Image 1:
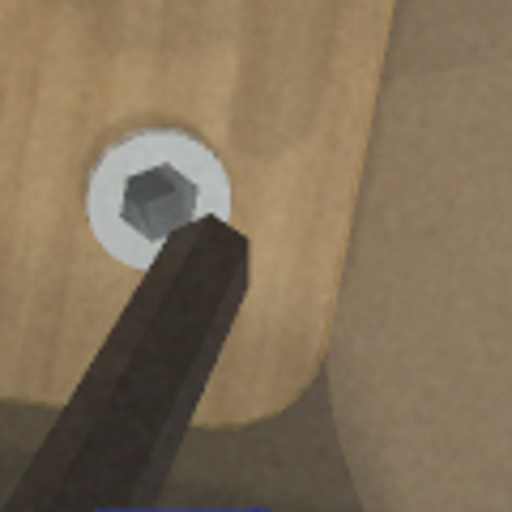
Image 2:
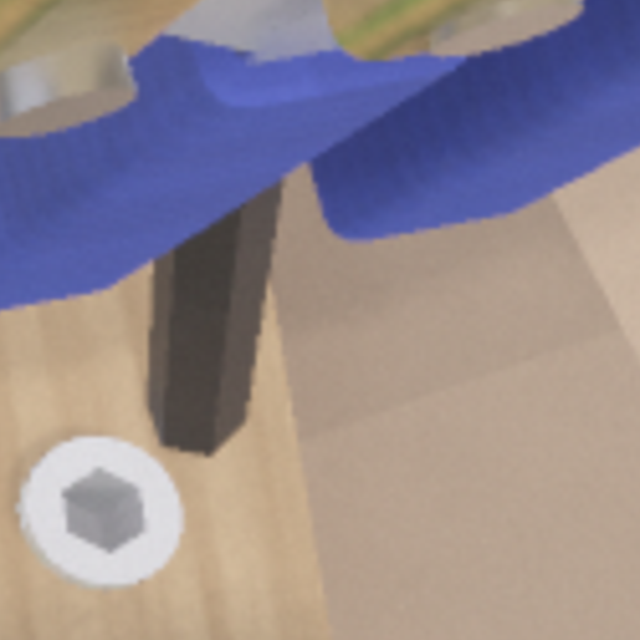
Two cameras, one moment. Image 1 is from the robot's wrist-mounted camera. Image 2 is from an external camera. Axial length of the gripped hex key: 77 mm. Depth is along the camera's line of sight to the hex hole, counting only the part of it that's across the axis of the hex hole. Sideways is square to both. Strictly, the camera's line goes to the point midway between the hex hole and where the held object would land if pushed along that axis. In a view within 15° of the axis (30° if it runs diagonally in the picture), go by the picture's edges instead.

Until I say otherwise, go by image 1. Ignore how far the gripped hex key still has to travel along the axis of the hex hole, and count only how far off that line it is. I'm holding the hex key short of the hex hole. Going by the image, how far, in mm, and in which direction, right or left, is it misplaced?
1.9 mm, right
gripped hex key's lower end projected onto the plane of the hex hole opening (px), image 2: (110, 481)
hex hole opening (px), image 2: (104, 510)

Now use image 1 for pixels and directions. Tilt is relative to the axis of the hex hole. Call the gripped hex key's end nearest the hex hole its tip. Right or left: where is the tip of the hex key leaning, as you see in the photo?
right

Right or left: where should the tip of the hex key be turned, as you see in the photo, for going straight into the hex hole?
left
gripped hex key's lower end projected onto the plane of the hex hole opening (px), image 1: (173, 177)
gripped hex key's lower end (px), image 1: (211, 255)

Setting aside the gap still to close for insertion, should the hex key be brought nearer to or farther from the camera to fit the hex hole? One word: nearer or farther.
farther

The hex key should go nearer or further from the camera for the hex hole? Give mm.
Further, 1.4 mm.
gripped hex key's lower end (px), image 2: (195, 415)
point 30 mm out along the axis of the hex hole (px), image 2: (286, 374)
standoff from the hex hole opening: 15.1 mm
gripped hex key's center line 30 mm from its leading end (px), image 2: (211, 261)
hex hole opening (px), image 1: (159, 202)
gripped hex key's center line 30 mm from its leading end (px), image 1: (121, 429)
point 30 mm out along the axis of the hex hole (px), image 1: (239, 384)

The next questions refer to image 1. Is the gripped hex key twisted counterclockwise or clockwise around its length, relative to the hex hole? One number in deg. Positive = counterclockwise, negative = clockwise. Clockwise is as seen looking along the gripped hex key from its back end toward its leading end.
9

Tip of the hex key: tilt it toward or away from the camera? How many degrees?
Toward, 13°

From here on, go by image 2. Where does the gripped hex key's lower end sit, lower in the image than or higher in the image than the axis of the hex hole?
higher

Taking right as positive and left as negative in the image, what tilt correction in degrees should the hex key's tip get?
-21°
